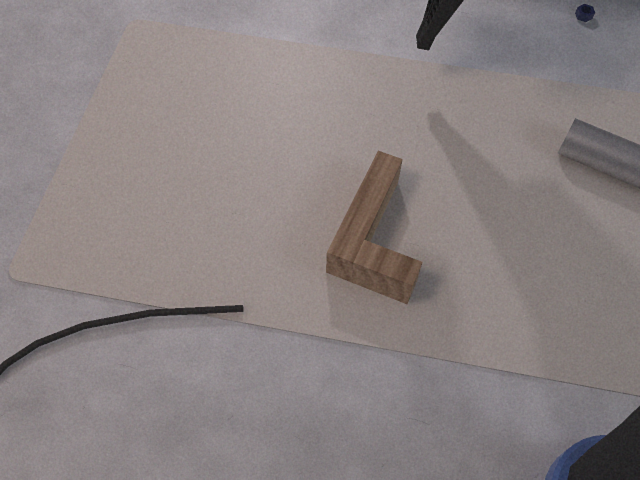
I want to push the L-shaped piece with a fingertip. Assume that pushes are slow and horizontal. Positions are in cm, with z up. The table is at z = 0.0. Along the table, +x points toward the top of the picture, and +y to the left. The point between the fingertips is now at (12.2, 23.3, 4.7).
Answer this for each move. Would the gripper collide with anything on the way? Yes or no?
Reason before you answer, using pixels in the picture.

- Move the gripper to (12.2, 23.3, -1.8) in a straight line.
Path of the gripper's tip: (422, 42) to (413, 93)
Height above the table: 4.7 cm to -1.8 cm
After 4.8 cm, a finger hits the table at (420, 75).
Answer: Yes
